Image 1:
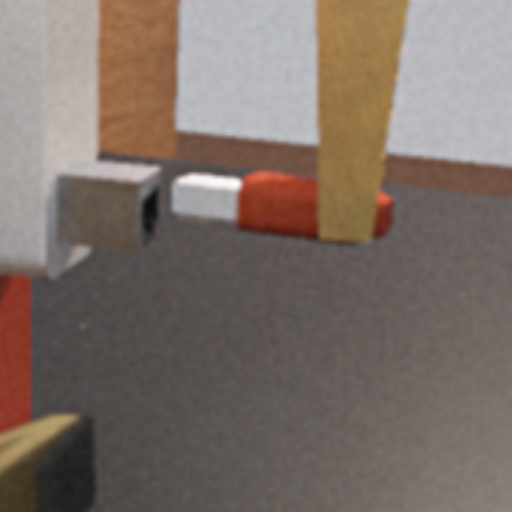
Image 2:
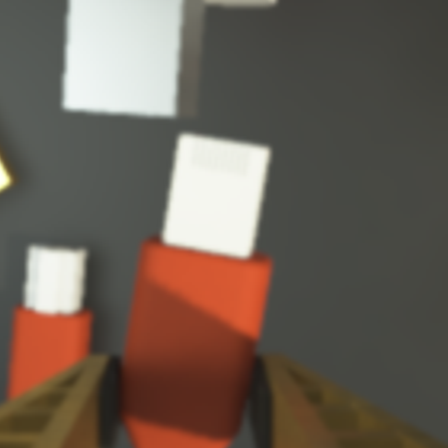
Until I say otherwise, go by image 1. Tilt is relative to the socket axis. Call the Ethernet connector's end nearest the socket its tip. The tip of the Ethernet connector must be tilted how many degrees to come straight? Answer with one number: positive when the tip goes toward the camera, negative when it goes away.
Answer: +5.1°
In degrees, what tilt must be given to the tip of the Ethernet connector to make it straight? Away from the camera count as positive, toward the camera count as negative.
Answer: -5.1°
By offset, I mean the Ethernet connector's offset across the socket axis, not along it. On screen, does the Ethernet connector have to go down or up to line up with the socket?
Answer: Down
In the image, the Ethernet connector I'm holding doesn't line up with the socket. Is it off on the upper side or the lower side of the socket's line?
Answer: upper
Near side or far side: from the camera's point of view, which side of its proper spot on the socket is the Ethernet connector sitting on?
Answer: Far side
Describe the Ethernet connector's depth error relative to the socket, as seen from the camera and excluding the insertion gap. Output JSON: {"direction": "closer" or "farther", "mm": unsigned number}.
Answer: {"direction": "farther", "mm": 13}
